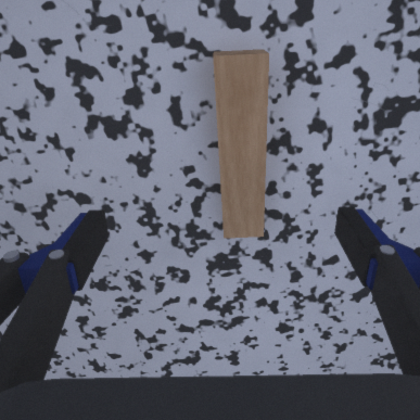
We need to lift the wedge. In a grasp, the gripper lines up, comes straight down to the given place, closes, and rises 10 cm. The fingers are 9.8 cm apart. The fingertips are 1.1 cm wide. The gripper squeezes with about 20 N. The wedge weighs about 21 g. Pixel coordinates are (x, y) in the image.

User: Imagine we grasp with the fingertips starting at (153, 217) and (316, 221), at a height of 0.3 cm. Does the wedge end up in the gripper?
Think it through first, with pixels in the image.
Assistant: Way in: clear.
The fingers overlap it by 0.3 cm from their tips.
Width at the pads: 2.4 cm
Once gripped, the pads press on it head-on.
Weight: about 21 g
Center of mass: (241, 133), 5.5 cm horizontally from the middle of where it's gripped
The pads can hold that.
Answer: Yes.
